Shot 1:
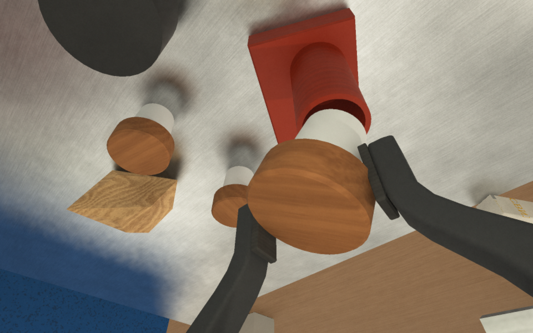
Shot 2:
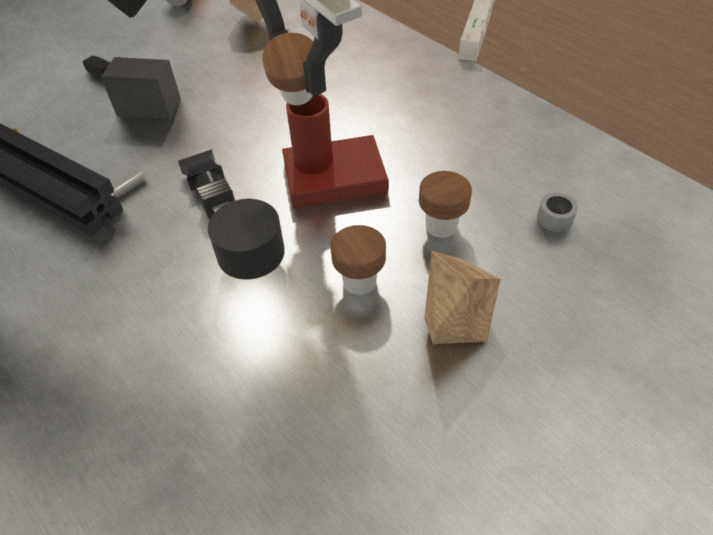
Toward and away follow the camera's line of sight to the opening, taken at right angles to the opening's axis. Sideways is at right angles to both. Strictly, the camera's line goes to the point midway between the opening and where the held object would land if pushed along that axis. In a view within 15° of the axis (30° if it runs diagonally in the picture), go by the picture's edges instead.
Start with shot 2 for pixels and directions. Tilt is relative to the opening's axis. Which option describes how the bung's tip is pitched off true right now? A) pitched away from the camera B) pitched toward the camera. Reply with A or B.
A
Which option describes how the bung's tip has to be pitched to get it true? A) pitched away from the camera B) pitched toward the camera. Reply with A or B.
B
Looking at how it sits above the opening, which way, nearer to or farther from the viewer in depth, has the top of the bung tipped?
Toward the viewer
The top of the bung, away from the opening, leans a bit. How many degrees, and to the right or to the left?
2° to the left
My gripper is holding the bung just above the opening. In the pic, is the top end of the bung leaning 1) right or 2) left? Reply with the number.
2
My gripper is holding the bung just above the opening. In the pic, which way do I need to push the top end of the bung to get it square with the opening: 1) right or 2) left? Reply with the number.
1
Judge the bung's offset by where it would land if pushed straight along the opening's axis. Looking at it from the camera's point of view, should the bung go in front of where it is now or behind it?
behind
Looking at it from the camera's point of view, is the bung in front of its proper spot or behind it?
front
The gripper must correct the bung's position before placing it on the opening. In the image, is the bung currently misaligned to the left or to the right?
To the left
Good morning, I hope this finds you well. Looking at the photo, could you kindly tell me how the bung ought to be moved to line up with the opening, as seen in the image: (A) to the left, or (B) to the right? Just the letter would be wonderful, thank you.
B
